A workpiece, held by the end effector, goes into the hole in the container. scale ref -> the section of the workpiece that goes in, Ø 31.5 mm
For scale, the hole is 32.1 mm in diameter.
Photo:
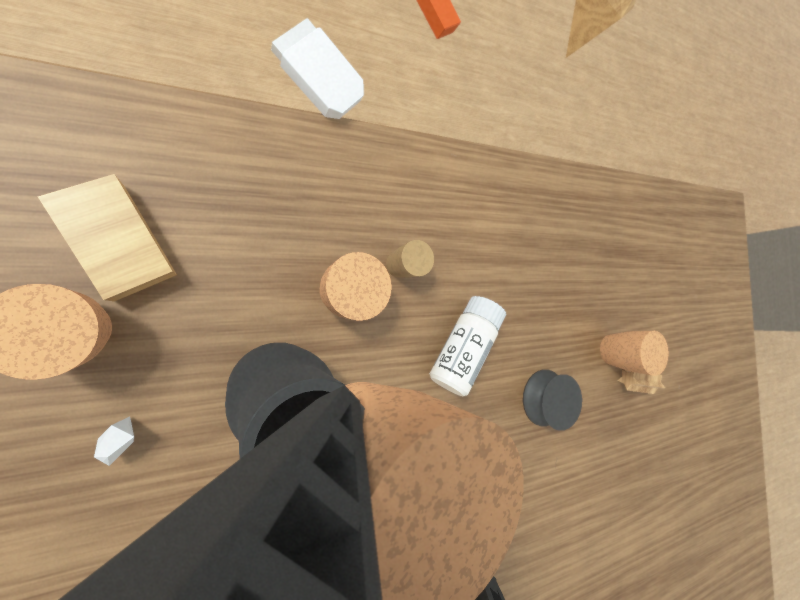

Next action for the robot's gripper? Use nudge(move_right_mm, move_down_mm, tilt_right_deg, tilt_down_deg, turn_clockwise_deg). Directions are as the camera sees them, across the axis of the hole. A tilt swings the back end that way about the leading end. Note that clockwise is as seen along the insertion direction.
nudge(-4.9, 10.1, -7, -8, 0)
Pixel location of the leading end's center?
(354, 432)
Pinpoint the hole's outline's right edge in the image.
(365, 439)
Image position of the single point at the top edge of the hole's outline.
(313, 390)
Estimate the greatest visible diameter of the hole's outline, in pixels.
122
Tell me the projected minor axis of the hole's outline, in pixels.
104
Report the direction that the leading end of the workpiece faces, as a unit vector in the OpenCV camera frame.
[-0.53, -0.09, 0.85]
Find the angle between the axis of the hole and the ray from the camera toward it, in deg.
22
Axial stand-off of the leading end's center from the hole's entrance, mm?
23.8 mm
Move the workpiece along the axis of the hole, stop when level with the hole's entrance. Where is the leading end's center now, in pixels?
(330, 409)
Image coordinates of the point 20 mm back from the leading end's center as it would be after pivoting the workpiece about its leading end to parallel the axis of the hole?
(387, 462)
